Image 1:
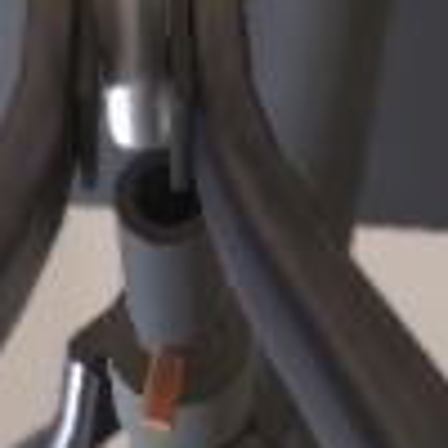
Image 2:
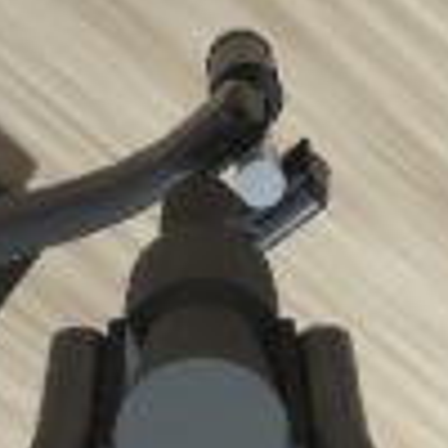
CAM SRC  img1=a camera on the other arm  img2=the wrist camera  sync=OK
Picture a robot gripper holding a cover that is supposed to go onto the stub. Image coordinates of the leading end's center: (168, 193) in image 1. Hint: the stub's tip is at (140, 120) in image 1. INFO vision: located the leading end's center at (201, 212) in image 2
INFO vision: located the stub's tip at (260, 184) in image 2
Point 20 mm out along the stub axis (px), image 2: (267, 225)
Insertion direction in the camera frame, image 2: [-0.02, -0.25, 0.97]
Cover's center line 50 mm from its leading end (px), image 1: (181, 381)
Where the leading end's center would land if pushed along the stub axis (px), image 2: (201, 212)
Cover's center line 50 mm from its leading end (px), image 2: (201, 343)

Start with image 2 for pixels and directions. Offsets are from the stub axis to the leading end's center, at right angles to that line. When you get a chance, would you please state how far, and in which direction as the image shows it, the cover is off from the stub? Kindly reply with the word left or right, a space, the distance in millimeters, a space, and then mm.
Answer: left 10 mm

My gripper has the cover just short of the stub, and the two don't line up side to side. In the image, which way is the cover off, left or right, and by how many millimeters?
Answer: Left, 10 mm

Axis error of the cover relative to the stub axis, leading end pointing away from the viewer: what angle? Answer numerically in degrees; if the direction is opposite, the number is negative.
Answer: 0

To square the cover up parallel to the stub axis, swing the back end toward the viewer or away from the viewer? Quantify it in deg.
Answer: 0°
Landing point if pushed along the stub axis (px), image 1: (168, 192)

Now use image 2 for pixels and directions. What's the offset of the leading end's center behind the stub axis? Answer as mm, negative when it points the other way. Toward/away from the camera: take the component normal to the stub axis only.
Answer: 4

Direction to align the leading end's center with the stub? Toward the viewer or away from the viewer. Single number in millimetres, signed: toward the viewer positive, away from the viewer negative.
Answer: 4
